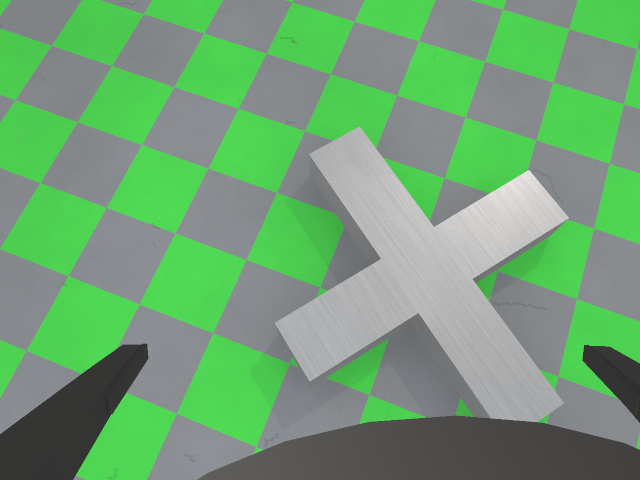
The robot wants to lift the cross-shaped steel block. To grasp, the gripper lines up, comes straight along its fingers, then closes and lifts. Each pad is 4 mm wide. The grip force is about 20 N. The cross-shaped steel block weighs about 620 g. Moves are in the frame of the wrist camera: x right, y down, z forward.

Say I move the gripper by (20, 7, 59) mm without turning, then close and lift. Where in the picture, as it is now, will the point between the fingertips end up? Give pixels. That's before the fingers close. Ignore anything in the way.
(410, 338)

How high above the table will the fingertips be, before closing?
7 mm

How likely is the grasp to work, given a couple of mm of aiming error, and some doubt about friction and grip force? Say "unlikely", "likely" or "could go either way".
unlikely
